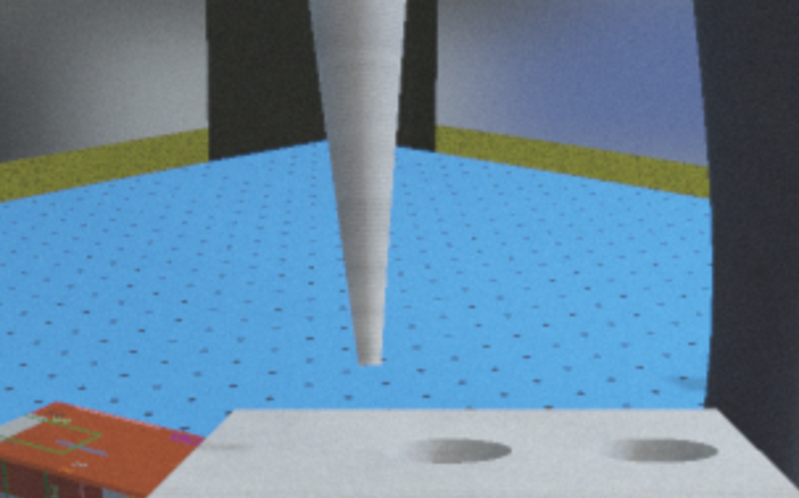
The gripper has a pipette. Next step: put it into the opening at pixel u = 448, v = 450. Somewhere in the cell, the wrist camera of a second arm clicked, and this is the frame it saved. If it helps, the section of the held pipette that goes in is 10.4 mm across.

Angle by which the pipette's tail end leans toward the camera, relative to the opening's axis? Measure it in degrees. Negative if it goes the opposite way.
-9

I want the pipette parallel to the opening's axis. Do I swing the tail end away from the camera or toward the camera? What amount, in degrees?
toward, 9°

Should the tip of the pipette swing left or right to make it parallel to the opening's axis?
left

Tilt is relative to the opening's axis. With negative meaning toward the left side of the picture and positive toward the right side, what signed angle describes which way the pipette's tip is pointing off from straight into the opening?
+2°
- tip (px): (369, 365)
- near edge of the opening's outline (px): (449, 463)
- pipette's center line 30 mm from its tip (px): (358, 49)
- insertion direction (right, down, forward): [0.00, 0.99, 0.12]
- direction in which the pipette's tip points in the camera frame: [0.04, 1.00, -0.04]
